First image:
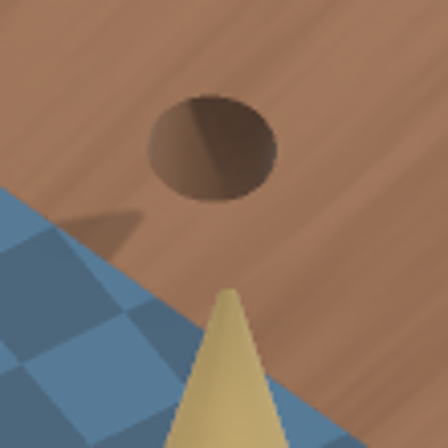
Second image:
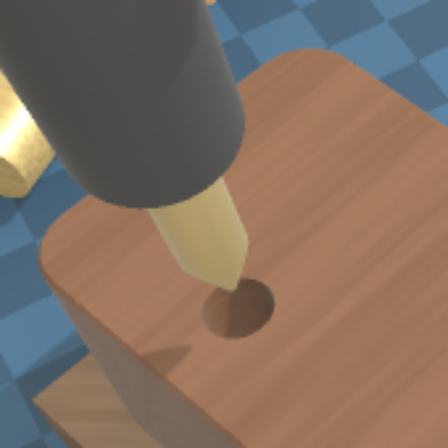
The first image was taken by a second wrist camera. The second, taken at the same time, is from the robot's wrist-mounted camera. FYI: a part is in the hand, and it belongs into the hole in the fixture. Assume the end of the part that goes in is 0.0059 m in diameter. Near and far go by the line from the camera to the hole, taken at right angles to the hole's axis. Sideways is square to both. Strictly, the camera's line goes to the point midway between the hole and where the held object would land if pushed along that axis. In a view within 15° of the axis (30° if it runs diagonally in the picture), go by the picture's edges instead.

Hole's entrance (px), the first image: (212, 149)
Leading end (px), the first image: (228, 293)
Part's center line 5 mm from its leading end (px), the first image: (226, 384)
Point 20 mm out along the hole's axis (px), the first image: (162, 446)
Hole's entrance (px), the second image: (238, 308)
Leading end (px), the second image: (231, 286)
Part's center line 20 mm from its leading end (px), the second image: (181, 187)
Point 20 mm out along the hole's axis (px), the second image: (178, 174)
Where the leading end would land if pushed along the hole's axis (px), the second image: (251, 332)
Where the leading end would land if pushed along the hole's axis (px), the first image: (242, 192)
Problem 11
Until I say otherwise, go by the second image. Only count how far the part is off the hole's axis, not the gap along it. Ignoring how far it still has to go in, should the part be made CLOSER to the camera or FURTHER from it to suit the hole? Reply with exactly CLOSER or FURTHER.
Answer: FURTHER
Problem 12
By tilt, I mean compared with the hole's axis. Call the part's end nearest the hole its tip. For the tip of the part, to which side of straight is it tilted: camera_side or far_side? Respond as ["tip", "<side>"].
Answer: ["tip", "far_side"]
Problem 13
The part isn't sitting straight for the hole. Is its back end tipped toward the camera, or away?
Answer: Toward
